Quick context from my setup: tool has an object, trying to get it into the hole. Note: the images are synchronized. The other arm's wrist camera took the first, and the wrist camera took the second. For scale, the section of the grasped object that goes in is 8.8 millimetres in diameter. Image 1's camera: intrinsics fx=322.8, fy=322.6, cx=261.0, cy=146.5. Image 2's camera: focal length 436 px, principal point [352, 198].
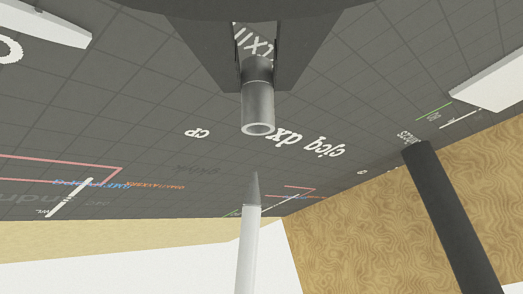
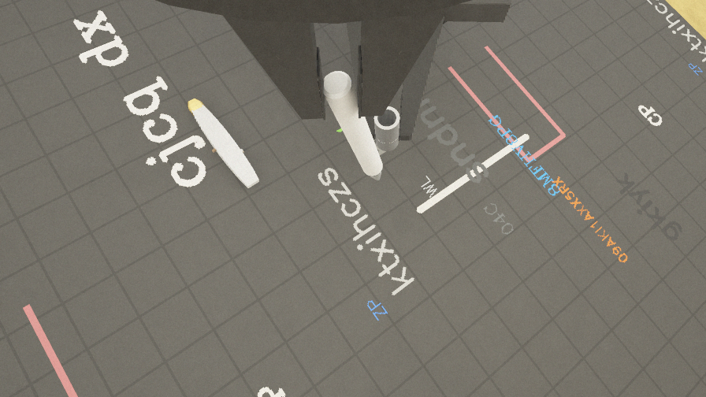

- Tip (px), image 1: [255, 171]
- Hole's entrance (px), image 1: [258, 129]
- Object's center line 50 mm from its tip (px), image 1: [245, 279]
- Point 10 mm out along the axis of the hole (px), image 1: [258, 153]
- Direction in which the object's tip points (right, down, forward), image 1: [0.08, -0.95, 0.31]
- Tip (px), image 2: [378, 178]
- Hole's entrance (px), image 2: [386, 117]
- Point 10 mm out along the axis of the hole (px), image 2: [386, 108]
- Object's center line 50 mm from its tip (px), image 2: [359, 137]
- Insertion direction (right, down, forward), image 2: [0.08, 0.27, 0.96]
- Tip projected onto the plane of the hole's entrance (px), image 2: [378, 183]
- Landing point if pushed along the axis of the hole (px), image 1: [254, 156]
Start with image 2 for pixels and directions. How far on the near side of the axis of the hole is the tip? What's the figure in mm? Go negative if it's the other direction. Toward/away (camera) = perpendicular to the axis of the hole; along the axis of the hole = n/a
35.7
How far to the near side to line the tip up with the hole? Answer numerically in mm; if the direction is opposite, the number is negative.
-35.7
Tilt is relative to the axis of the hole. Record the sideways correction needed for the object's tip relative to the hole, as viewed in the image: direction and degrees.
Left, 6°
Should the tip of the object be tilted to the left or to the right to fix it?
The tip should be tilted to the left.
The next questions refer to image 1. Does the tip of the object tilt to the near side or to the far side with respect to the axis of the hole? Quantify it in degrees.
Near side, 1 degree
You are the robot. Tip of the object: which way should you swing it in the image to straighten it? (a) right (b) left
b
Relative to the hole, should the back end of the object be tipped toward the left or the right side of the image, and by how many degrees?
Toward the right side, 6 degrees
